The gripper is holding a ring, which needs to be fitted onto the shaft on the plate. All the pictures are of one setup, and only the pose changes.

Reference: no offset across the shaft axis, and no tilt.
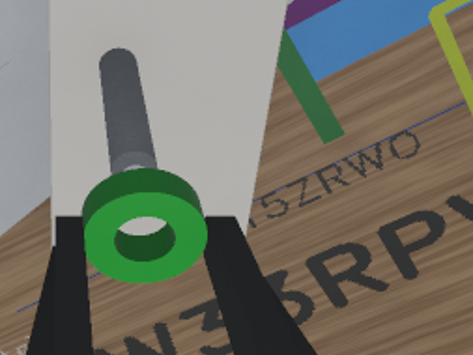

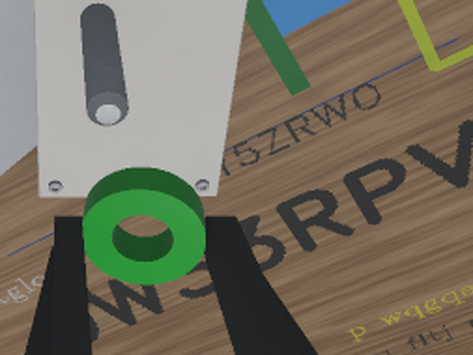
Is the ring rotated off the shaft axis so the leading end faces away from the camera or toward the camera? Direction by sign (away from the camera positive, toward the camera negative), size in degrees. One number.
5.1
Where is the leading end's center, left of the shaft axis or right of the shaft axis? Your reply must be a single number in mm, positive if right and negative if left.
4.6
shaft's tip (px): (108, 114)

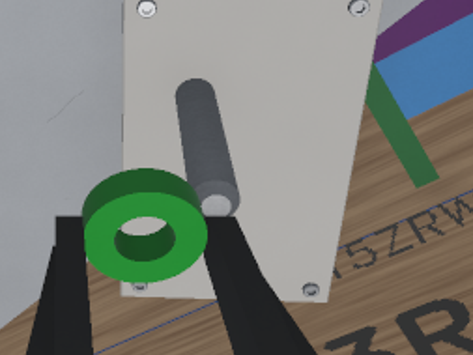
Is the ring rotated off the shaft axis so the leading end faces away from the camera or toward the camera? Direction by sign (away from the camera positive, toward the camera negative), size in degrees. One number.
-5.1
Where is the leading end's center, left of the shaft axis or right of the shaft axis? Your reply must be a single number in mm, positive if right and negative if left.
-14.3
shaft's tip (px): (216, 206)

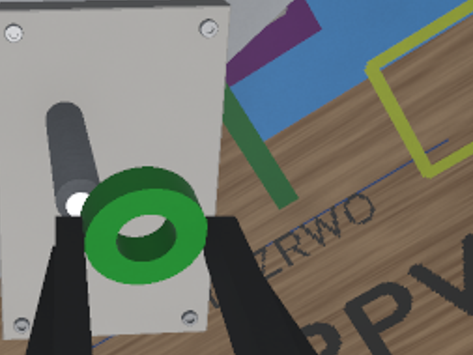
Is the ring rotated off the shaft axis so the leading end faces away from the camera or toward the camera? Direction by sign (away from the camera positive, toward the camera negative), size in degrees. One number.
-10.1
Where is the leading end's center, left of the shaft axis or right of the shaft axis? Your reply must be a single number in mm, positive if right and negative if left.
10.5
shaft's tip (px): (80, 205)

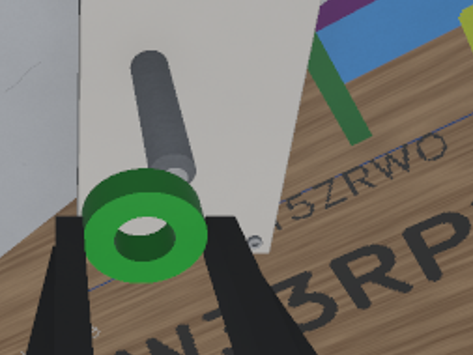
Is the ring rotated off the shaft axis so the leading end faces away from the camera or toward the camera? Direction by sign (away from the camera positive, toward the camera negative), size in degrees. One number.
0.0
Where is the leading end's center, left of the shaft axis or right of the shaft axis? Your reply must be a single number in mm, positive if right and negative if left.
-7.7
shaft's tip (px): (174, 178)

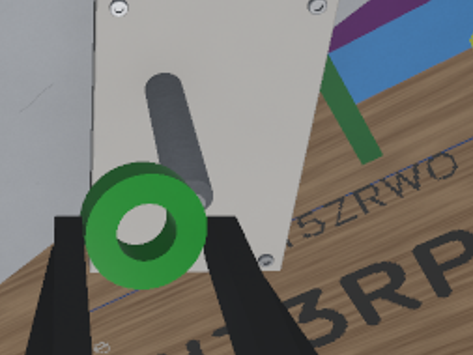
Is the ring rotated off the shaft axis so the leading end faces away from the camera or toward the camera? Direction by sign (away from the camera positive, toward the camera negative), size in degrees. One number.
16.8
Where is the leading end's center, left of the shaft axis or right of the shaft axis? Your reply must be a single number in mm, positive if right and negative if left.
-10.9
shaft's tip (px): (191, 204)

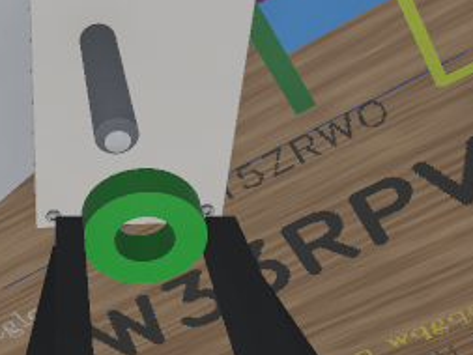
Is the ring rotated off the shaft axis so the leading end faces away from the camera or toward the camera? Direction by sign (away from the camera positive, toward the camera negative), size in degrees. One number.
0.8
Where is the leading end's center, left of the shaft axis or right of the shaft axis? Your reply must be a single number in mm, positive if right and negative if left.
1.6
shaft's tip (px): (117, 141)

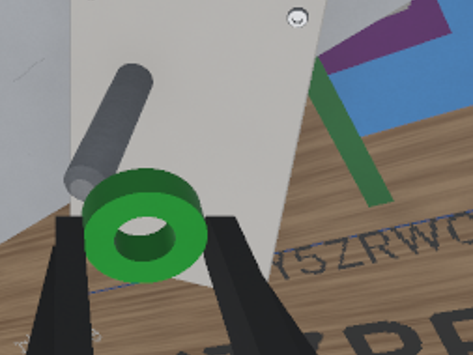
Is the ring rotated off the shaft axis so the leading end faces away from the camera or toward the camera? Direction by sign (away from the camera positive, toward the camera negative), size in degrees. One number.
5.2
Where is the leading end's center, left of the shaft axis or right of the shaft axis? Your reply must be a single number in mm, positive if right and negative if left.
12.2
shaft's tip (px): (82, 190)
